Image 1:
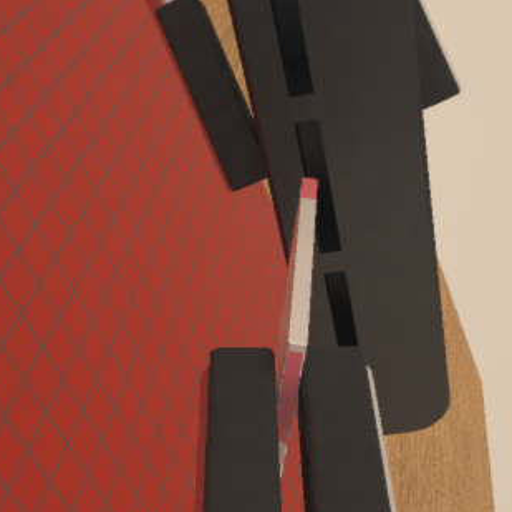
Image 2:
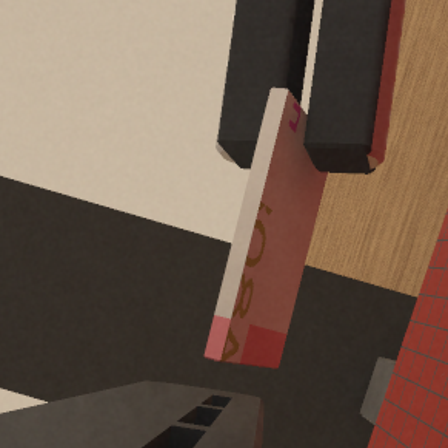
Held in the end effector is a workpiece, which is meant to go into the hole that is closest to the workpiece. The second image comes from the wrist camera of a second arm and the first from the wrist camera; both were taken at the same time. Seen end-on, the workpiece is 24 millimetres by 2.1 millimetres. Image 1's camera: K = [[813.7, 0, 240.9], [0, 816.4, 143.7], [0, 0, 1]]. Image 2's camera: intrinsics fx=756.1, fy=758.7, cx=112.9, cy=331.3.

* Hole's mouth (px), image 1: [319, 190]
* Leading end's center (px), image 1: [299, 242]
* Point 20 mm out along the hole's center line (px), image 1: [331, 277]
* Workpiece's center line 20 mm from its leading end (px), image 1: [290, 339]
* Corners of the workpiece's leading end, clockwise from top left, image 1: [302, 176], [317, 178], [295, 301], [282, 299]
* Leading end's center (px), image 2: [244, 363]
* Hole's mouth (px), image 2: [202, 415]
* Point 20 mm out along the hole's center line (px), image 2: [224, 257]
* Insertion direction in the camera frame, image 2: [-0.14, 0.99, 0.00]
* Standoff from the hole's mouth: 7.0 mm
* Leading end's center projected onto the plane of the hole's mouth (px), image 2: [237, 417]
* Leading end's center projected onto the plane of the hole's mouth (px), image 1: [296, 213]

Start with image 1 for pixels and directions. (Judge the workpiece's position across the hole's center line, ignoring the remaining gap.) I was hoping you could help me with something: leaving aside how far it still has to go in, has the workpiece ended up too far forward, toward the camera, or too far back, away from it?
back

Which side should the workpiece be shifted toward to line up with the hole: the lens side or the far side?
the lens side

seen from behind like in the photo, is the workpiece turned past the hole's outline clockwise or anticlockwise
clockwise

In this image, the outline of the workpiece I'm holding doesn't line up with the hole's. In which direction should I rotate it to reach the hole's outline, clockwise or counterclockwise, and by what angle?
Counterclockwise, 17°.

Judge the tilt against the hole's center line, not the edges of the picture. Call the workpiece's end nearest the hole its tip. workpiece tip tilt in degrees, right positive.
6

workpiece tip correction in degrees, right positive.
-6

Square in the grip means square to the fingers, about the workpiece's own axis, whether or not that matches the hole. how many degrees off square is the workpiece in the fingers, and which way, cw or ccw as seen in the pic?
6° cw

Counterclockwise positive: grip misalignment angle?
-6°

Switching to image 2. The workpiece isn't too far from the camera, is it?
Yes, it is.

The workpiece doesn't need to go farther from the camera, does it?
No, it doesn't.
